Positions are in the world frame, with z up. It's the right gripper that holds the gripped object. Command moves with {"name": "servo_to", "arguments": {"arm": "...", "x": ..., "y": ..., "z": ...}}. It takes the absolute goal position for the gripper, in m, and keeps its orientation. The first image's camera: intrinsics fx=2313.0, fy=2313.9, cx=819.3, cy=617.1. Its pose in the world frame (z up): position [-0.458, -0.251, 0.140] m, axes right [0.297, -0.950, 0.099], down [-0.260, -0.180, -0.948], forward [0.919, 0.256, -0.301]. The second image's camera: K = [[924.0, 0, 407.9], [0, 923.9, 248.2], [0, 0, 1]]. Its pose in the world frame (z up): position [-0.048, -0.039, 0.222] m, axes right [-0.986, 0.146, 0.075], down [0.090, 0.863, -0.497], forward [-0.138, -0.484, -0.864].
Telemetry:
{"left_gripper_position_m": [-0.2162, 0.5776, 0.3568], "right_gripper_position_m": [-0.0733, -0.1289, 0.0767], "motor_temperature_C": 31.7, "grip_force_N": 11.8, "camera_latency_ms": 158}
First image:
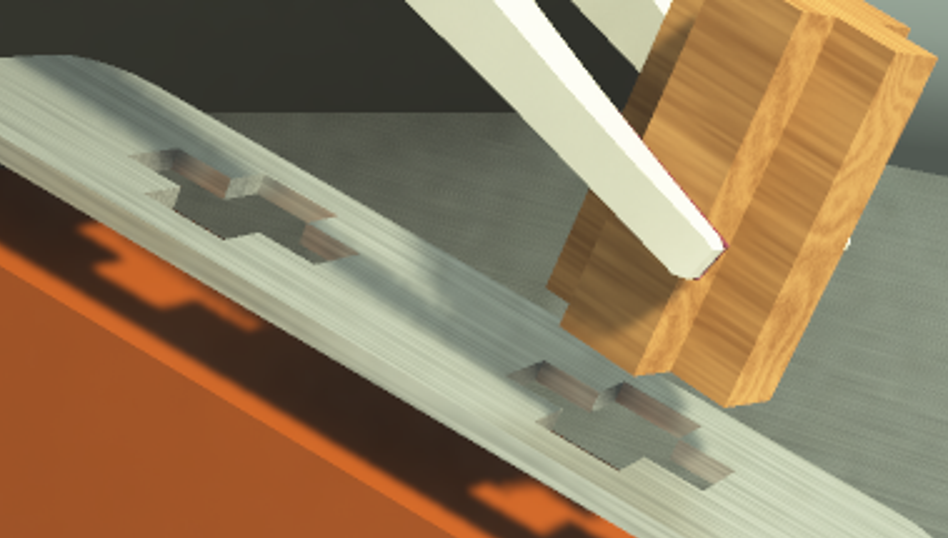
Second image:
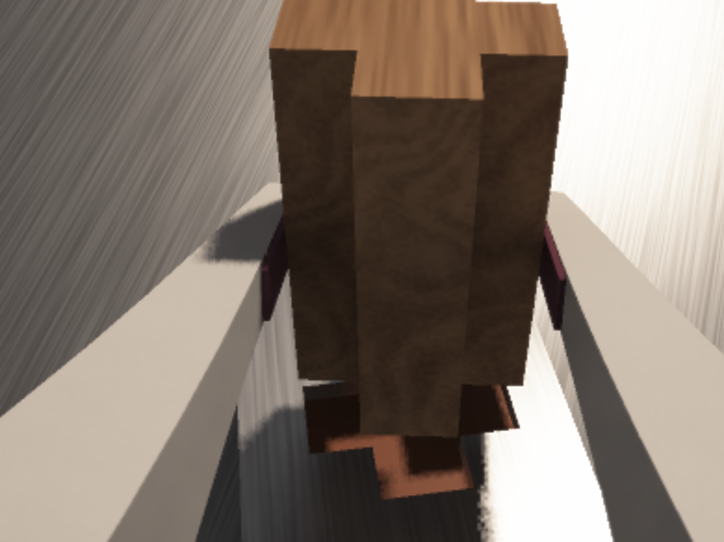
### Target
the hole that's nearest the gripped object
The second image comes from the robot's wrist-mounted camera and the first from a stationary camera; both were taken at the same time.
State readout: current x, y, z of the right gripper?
[-0.0733, -0.1289, 0.0767]
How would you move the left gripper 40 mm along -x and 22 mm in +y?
{"name": "servo_to", "arguments": {"arm": "left", "x": -0.2562, "y": 0.5996, "z": 0.3568}}
